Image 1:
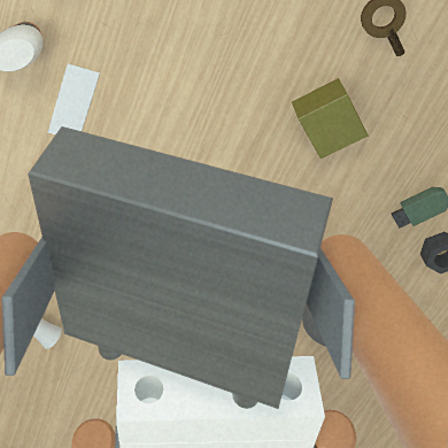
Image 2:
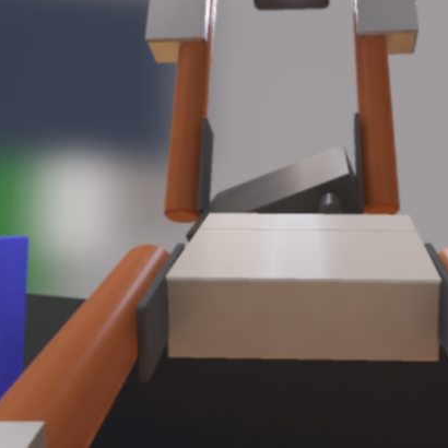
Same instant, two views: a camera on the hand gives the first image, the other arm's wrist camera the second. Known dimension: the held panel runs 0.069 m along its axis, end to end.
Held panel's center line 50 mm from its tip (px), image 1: (177, 249)

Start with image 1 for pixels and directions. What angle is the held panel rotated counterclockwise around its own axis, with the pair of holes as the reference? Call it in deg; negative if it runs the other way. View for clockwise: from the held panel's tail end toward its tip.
-22

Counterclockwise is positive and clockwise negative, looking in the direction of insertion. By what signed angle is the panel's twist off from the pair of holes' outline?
-22°
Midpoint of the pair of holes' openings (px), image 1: (218, 387)

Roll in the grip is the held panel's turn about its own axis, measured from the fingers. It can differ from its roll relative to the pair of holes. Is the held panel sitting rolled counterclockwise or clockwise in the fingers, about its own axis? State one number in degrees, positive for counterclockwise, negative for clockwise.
-20
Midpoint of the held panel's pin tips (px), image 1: (176, 372)
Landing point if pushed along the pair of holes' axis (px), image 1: (176, 385)
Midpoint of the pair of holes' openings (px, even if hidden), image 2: (308, 244)
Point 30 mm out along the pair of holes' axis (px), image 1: (224, 325)
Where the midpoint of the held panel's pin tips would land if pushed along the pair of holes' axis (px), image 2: (268, 246)
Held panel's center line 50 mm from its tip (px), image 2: (282, 195)

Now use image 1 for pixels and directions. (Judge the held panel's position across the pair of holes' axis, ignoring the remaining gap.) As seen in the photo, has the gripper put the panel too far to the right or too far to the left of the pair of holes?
It has put it too far to the left.
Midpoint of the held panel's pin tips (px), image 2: (270, 238)
